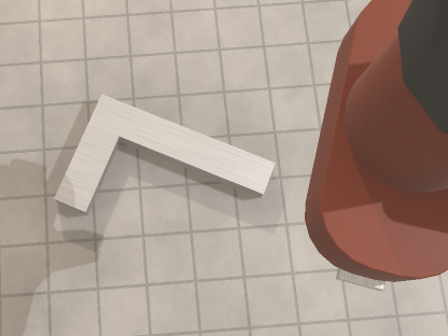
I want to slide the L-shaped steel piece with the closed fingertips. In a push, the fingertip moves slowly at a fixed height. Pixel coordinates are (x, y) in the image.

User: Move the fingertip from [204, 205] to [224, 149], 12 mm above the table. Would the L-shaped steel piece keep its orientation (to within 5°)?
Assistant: No
